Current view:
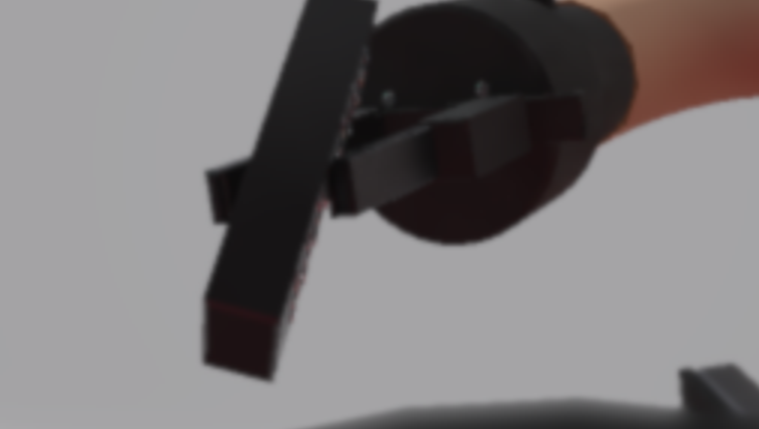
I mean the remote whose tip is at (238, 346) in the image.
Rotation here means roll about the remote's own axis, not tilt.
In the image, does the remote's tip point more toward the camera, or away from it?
toward
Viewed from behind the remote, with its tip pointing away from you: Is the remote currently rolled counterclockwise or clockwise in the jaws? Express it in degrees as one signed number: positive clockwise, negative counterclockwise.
-31
